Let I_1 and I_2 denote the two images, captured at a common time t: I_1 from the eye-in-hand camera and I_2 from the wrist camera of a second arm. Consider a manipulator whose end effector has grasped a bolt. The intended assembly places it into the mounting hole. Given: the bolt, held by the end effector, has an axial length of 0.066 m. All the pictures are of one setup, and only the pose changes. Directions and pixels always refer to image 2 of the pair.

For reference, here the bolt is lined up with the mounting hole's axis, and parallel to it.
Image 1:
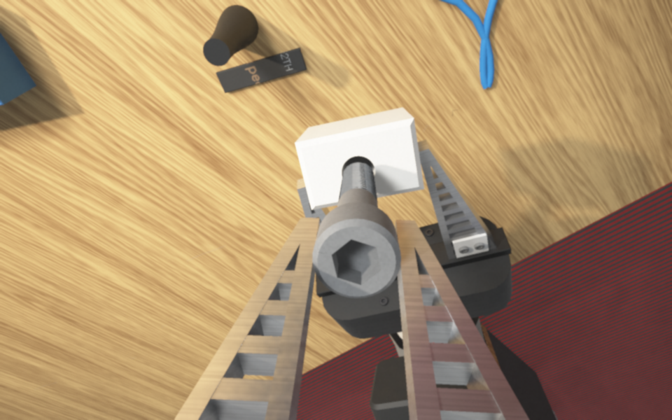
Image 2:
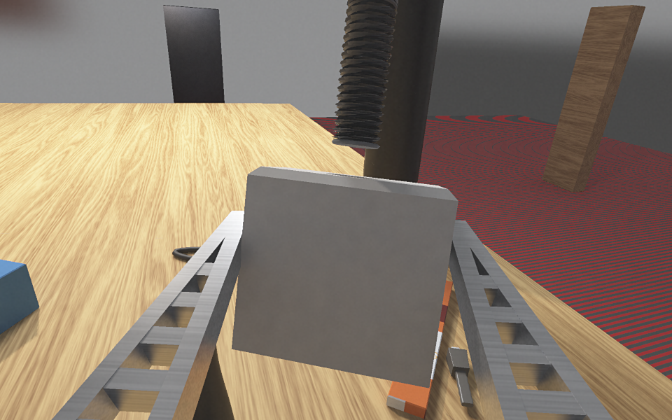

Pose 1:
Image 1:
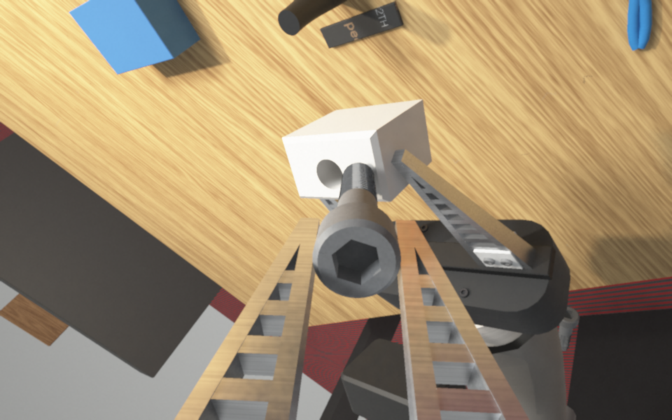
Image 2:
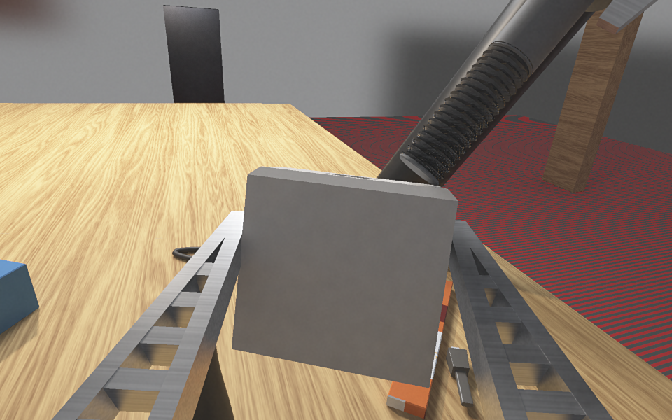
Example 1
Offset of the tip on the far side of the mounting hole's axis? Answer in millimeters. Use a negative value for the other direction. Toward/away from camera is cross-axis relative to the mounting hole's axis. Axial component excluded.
-1

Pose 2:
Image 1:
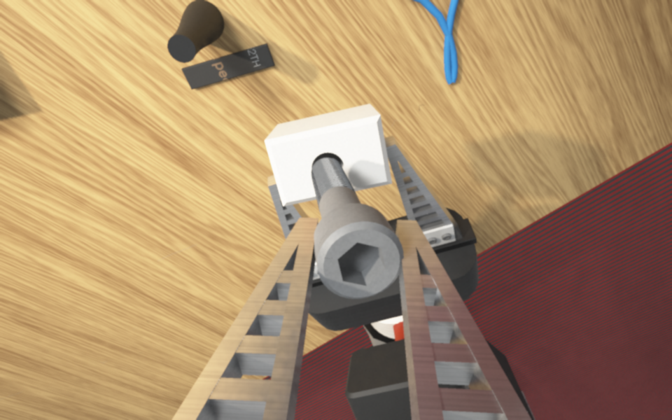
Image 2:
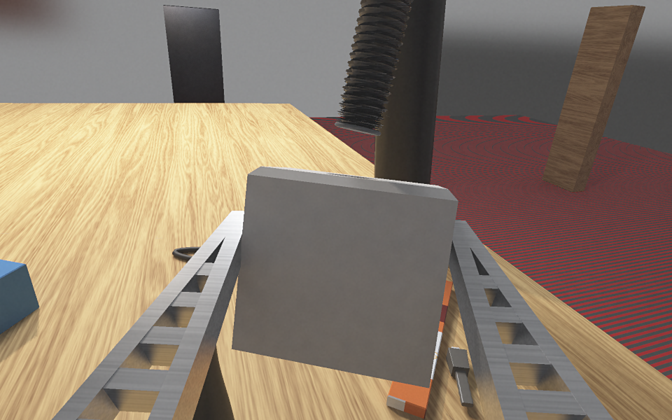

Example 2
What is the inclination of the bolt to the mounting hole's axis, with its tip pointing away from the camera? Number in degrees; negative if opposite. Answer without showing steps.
+3

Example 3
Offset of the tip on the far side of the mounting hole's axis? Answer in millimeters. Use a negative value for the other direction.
+1
